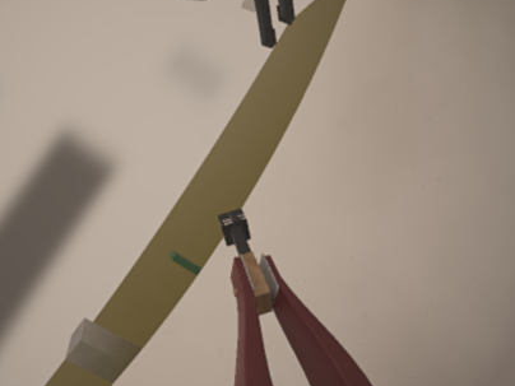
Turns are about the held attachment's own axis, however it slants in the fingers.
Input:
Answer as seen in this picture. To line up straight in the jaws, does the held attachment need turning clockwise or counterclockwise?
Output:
Clockwise

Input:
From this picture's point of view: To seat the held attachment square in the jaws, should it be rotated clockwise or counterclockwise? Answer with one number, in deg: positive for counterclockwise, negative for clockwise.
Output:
-19
